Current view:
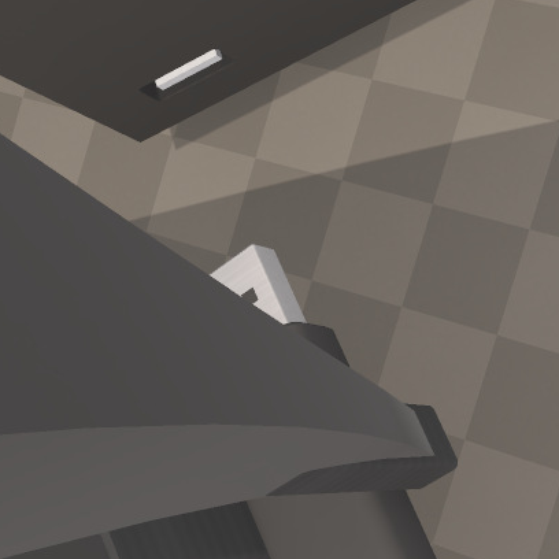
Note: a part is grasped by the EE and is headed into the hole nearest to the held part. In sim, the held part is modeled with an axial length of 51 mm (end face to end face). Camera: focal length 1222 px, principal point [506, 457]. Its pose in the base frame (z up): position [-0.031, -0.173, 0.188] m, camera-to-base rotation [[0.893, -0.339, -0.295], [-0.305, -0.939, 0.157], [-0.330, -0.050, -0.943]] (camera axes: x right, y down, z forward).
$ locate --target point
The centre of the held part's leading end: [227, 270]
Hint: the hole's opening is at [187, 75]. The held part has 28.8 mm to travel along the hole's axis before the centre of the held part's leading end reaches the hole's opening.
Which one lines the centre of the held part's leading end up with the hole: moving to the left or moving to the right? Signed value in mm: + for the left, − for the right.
-2.0
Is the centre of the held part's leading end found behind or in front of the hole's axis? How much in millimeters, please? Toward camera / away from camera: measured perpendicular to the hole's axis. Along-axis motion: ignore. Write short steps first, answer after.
Tip at [227, 270], hole at [187, 75]
Gap along the axis ≈ 28.8 mm
Pushed straight in, it lands at [167, 64]
Its miss has a component of 16.0 px toward the viewer
Scale that way ≈ 4.1 px/mm
Offset = 16.0 / 4.1 = 3.9 mm
Answer: In front, 3.9 mm
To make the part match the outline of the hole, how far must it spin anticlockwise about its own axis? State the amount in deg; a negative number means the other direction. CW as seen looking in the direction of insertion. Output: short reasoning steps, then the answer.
Across its tip, its midline runs from [193, 295] to [263, 245]
Matched to the hole, that would run from [190, 294] to [266, 246]
So it's rolled about 6° anticlockwise
Answer: -6
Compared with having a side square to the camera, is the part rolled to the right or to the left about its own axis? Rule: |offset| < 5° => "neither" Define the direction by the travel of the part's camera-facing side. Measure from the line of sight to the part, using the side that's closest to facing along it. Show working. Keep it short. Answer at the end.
Across its tip, its midline runs from [193, 295] to [263, 245]
Square to the camera, that would run from [182, 289] to [273, 252]
So it's rolled about 31° to the left
Answer: Left
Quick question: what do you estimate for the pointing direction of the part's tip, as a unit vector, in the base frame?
[-0.13, 0.99, 0.00]
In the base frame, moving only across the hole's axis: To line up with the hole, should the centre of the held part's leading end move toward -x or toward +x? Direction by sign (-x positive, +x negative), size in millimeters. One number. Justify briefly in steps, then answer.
Move to the right ≈ 2.0 mm, along [0.89, 0.00, -0.45]
Move away from the viewer ≈ 3.9 mm, along [-0.45, 0.00, -0.89]
x: 2.0 × 0.89 + 3.9 × -0.45 = 0.0 mm
Answer: 0.0
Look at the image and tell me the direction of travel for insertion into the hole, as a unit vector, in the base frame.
[0.00, 1.00, 0.00]
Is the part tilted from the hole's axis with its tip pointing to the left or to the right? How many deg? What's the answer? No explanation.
Left, 7°
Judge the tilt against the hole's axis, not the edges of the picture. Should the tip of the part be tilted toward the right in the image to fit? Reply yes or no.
yes
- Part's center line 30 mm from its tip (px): [322, 487]
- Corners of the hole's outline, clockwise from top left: [137, 89], [215, 48], [236, 61], [160, 102]
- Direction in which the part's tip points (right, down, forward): [-0.42, -0.89, 0.19]
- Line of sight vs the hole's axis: 61°
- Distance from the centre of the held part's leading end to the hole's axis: 4.4 mm
